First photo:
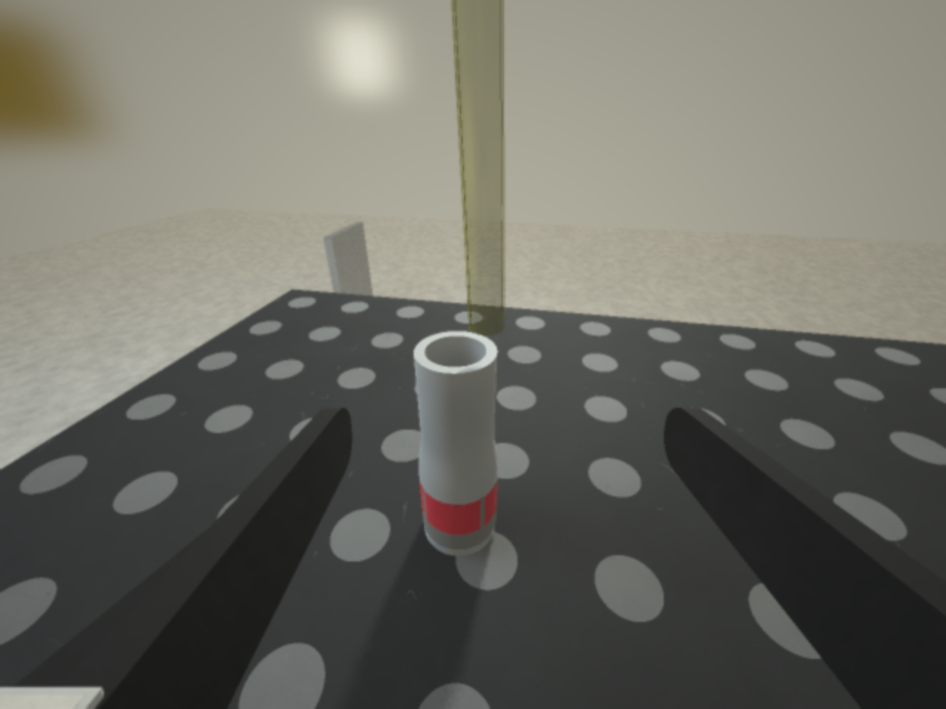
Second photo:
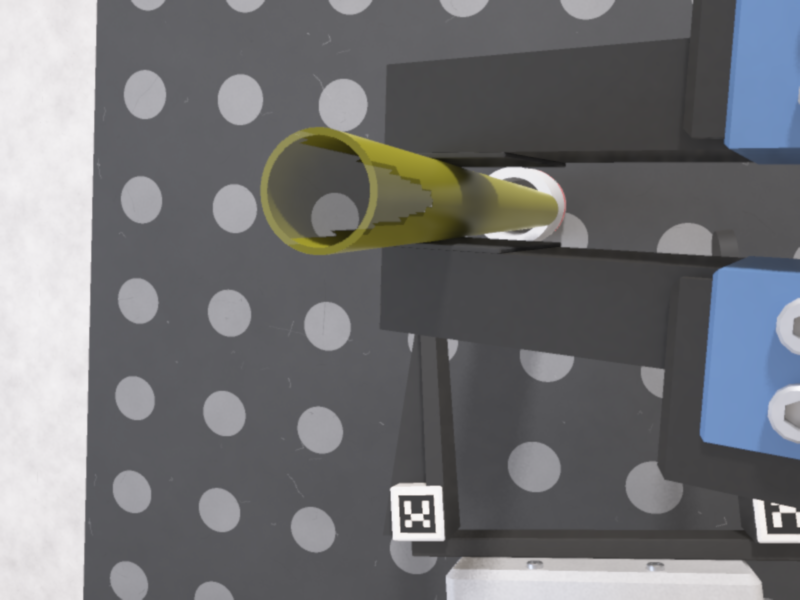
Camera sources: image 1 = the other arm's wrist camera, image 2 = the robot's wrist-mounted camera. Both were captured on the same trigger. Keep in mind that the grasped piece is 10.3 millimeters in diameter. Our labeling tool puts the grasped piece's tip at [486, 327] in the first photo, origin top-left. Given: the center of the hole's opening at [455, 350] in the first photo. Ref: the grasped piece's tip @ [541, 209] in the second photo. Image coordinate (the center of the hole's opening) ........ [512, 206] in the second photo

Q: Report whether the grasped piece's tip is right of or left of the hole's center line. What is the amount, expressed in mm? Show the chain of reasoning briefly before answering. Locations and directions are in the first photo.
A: Tip at [486, 327], hole at [455, 350]
Gap along the axis ≈ 8.8 mm
Pushed straight in, it lands at [486, 353]
Its miss has a component of 30.7 px right
Scale that way ≈ 3.36 px/mm
Offset = 30.7 / 3.36 = 9.1 mm
Answer: right, 9.1 mm
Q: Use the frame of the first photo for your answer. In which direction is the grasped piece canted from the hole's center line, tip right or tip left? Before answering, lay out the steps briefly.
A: Tip at [486, 327]
50 mm back along its center line: [481, 124]
If it were straight, that would be at [491, 124]
The difference has a component of 9.9 px left
At about 4.52 px/mm, that's 9.9 / 4.52 = 2.2 mm
Its back end leans asin(2.2 / 50) = 3° that way, so its tip points right
Answer: right
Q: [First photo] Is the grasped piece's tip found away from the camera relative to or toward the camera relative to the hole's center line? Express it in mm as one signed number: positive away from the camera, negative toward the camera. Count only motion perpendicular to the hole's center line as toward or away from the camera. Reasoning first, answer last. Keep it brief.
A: Tip at [486, 327], hole at [455, 350]
Gap along the axis ≈ 8.8 mm
Pushed straight in, it lands at [486, 353]
Its miss has a component of 3.4 px toward the camera
Scale that way ≈ 1.7 px/mm
Offset = 3.4 / 1.7 = 2.0 mm
Answer: -2.0
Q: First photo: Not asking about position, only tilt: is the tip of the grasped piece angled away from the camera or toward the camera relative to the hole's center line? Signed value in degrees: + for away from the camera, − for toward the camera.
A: -1
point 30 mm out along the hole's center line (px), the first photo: [453, 251]
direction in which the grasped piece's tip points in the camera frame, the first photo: [0.04, 0.87, 0.50]
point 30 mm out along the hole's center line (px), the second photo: [502, 206]
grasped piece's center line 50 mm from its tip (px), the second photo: [518, 207]
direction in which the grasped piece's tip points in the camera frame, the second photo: [0.30, -0.10, 0.95]
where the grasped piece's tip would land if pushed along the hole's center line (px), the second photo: [542, 209]
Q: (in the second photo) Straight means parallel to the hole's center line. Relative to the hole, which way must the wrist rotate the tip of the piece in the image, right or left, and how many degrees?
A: Left, 3 degrees
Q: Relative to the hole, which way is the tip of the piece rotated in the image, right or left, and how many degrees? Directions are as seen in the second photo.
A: Right, 3 degrees
